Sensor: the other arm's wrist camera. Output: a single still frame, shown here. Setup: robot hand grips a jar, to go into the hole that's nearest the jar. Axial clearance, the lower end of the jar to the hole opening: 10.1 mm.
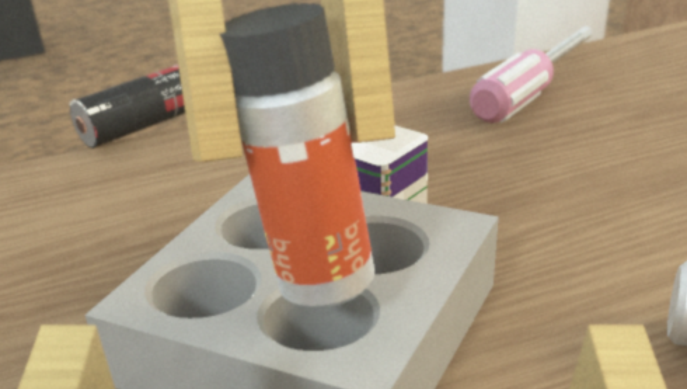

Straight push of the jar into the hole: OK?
No. Tilt the jar's upper end 7° right and 4° towards the camera, pivoting on its bottom. Shift the jar 3.0 mm left and 3.4 mm away from the camera. Then guide it straight in.
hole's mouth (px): (318,312)
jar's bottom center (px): (328,286)
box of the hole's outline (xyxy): [263, 280, 374, 347]
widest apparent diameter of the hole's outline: 111 px
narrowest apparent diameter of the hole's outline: 66 px
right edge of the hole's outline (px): (373,307)
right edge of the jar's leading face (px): (367,278)
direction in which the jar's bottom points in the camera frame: [0.18, 0.82, 0.55]
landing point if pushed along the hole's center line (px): (330,319)
